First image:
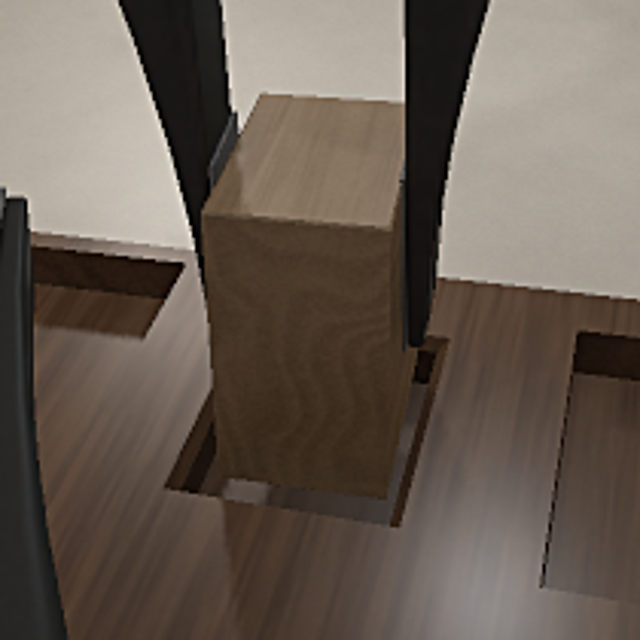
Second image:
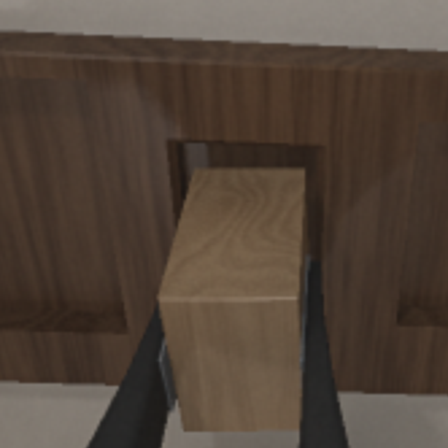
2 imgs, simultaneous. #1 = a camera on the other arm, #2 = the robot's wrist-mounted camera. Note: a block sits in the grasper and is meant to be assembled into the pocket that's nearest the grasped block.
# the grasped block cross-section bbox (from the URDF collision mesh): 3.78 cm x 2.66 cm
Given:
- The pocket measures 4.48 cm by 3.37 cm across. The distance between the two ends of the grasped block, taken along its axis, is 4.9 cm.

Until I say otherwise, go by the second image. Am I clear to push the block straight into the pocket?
No. Turn the block 3° clockwise, as seen from its rear end. Then slide it straight in.
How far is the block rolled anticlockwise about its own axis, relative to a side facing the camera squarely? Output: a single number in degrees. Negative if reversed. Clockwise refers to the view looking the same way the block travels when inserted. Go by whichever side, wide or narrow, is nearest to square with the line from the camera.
+11
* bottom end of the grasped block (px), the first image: (323, 413)
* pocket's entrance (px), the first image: (315, 408)
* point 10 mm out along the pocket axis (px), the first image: (313, 361)
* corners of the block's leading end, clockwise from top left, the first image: (269, 337), (417, 354), (386, 501), (218, 478)
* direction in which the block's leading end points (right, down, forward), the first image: [0.06, 0.85, 0.52]
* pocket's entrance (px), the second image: (249, 227)
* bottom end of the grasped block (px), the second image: (255, 232)
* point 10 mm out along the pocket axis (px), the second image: (245, 250)
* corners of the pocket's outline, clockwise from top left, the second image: (174, 146), (317, 152), (313, 298), (189, 293)
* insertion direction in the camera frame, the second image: [0.00, -0.61, 0.79]
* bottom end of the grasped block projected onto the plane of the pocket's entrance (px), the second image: (255, 231)
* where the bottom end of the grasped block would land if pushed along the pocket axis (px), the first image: (323, 414)
